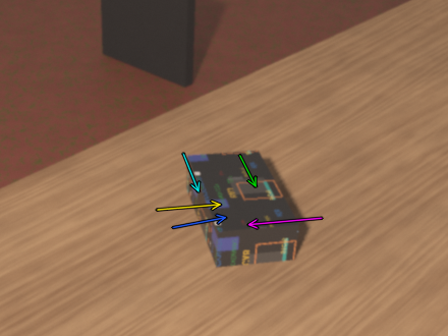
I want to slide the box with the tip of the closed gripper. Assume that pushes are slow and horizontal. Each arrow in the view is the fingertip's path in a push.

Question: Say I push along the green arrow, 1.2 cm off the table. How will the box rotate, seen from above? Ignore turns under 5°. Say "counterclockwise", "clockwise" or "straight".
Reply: clockwise

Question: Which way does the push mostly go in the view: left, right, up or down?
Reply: down

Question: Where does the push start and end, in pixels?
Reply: From (239, 155) to (255, 186)
